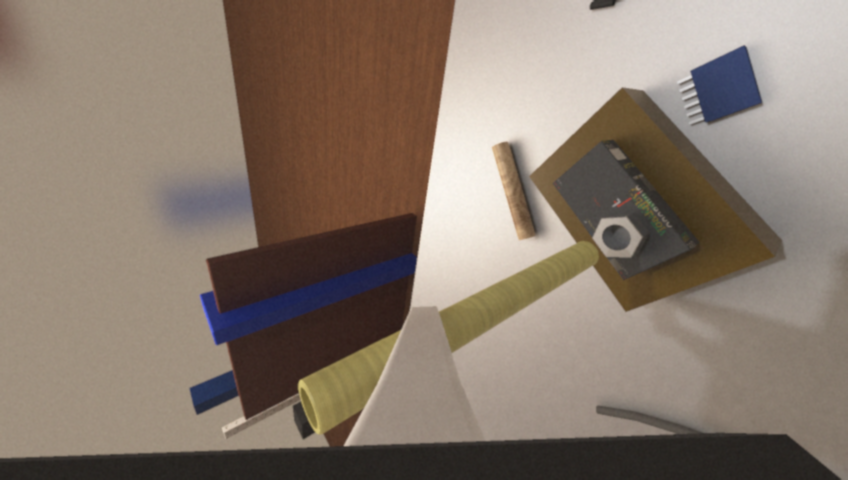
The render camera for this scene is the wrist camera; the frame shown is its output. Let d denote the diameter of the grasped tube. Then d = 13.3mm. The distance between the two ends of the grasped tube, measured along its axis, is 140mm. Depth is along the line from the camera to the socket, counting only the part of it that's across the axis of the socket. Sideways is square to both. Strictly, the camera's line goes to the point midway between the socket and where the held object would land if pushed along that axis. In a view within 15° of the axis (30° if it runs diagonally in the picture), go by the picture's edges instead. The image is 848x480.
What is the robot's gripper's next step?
It's lined up and straight, so push it straight in.

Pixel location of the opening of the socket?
(615, 237)

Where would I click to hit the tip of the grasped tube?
(584, 254)

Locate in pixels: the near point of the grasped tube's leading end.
(596, 248)

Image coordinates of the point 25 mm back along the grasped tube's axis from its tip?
(559, 268)

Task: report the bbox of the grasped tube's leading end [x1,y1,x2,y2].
[572, 241, 598, 266]

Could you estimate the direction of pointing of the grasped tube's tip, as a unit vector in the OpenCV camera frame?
[0.76, -0.23, 0.61]

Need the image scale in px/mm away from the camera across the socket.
1.8

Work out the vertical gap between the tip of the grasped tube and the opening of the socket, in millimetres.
38.0

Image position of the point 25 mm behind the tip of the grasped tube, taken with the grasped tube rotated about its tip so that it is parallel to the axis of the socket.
(559, 268)

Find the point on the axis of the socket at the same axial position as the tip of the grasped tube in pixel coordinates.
(584, 254)

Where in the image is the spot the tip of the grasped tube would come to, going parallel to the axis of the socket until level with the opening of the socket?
(616, 237)
